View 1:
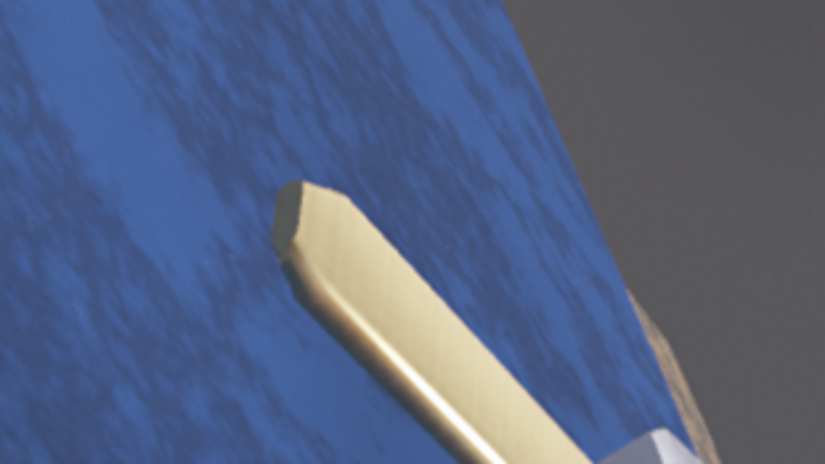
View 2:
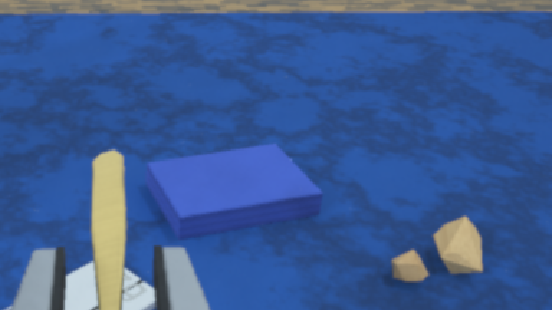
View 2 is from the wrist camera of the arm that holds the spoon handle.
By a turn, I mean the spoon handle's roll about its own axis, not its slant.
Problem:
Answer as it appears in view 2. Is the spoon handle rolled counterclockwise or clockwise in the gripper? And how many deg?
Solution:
counterclockwise, 18°
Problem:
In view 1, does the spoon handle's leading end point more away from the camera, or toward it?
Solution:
toward
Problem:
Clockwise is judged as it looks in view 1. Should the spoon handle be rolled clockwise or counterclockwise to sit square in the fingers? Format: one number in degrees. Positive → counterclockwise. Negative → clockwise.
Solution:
18
